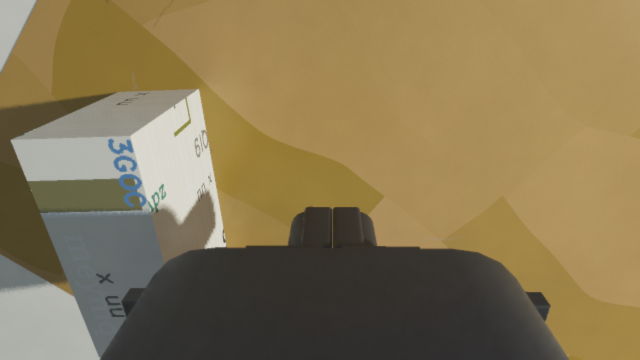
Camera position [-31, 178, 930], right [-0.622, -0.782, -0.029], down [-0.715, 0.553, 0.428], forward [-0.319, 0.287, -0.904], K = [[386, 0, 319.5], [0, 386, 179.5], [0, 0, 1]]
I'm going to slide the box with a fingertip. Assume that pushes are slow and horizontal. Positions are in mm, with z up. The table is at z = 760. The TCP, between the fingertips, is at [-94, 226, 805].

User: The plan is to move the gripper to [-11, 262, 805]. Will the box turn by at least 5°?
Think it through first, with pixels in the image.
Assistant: The push goes from [332, 229] to [98, 117].
In the image, it goes mostly left.
The center of mass is at [151, 216]. Projected to the push's height, it's at [137, 233].
The push's line passes above the center of mass.
Pushing left, above the center of mass, turns it counterclockwise.
Answer: Yes.
